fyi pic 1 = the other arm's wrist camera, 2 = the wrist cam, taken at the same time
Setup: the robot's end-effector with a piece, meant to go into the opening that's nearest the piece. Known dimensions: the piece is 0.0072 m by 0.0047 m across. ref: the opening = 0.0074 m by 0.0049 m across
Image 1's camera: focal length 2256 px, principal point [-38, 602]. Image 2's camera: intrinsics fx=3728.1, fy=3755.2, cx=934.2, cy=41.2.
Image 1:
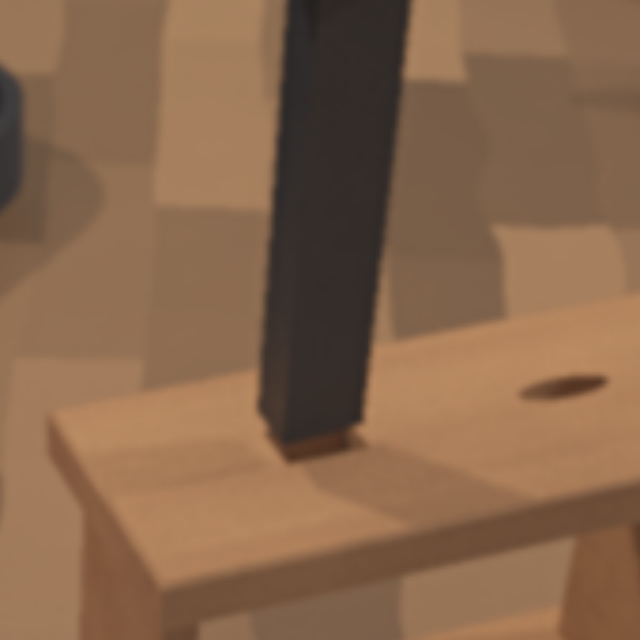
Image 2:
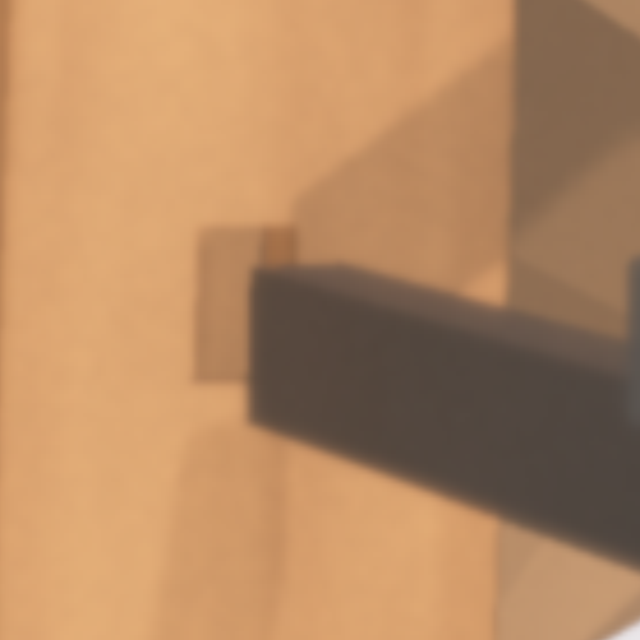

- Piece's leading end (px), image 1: [309, 420]
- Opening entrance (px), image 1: [316, 439]
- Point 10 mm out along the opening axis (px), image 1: [327, 334]
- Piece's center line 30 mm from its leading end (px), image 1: [340, 93]
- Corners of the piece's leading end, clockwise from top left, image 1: [255, 414], [336, 392], [363, 427], [281, 450]
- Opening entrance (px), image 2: [245, 304]
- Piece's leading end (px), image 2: [292, 341]
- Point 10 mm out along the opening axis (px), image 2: [321, 321]
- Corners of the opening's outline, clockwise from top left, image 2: [196, 224], [298, 224], [293, 383], [191, 385]
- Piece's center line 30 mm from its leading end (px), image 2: [613, 446]
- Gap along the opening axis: 3 mm
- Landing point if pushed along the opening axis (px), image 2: [270, 336]
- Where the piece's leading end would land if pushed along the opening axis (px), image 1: [306, 452]
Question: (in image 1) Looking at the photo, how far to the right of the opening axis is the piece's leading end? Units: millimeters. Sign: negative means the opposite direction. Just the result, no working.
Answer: -1
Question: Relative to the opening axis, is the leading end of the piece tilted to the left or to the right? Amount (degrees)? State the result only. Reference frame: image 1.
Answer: 0°
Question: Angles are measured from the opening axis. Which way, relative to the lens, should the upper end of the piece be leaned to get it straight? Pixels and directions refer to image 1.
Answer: Away from the lens
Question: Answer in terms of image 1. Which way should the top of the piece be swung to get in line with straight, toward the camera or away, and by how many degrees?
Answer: Away from the camera, 6°
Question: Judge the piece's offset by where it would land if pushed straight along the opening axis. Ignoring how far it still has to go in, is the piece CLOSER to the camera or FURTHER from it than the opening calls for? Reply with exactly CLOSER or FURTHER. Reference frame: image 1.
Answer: CLOSER
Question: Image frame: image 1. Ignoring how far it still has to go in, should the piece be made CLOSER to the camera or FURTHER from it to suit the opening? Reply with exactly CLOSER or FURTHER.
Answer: FURTHER
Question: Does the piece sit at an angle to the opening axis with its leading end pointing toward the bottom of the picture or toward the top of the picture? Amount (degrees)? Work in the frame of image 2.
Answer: Up, 2°
